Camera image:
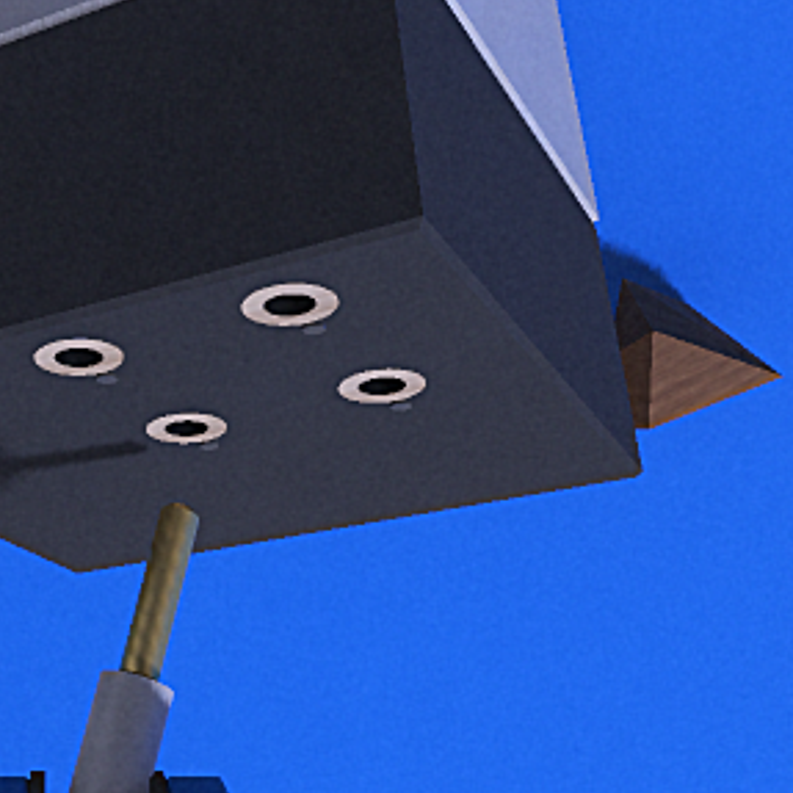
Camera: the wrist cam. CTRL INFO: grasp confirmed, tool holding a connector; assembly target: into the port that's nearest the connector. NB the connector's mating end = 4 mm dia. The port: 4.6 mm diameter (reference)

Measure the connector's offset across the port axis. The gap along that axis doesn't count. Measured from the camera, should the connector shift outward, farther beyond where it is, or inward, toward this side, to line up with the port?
Inward
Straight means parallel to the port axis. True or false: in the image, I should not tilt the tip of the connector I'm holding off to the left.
False
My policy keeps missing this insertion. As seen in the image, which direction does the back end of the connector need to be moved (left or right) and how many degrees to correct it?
Right, 15.9 degrees
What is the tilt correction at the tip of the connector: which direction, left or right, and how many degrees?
Left, 15.9°
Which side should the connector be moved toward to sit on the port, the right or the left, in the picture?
right
